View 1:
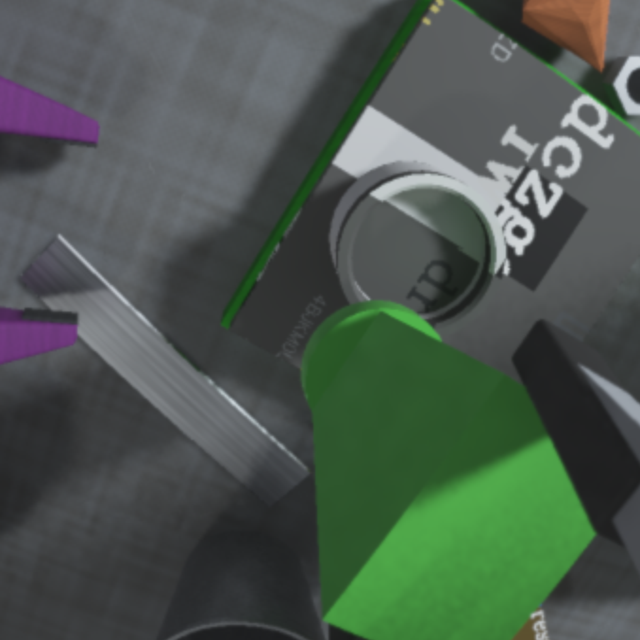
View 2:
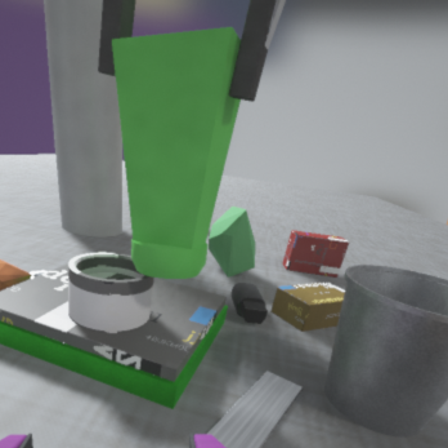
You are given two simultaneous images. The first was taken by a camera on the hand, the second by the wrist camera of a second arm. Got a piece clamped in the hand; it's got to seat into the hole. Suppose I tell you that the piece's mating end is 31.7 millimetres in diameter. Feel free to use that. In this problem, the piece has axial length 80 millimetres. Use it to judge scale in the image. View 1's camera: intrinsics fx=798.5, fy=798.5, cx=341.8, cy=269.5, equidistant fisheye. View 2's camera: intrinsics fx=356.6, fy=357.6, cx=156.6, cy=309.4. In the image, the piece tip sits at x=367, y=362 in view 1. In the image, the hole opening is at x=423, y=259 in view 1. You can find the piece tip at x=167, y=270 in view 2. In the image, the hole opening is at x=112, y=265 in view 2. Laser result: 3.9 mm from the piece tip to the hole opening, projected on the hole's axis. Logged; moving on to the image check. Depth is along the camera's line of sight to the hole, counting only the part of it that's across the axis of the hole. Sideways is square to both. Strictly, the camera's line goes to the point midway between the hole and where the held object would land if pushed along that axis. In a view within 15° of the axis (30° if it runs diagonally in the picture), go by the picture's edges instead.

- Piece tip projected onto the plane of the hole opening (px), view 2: x=166, y=278
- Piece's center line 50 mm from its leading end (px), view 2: x=177, y=141
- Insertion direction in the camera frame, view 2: [-0.11, 0.90, 0.43]
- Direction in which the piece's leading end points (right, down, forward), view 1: [-0.18, -0.21, 0.96]
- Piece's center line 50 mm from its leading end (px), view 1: x=429, y=455
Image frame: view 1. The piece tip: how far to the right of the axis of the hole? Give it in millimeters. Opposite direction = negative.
-21.9
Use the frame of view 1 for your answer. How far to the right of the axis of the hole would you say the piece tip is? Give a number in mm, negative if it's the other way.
-21.9
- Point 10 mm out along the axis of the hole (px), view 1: x=432, y=270
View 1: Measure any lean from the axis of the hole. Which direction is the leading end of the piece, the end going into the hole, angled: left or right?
left
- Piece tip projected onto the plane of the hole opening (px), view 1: x=365, y=356
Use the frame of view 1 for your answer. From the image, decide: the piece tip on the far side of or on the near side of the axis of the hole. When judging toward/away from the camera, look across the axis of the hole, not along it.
Far side
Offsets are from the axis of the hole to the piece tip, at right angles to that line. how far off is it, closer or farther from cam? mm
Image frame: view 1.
farther, 14.5 mm
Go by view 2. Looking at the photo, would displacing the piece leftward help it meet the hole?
Yes
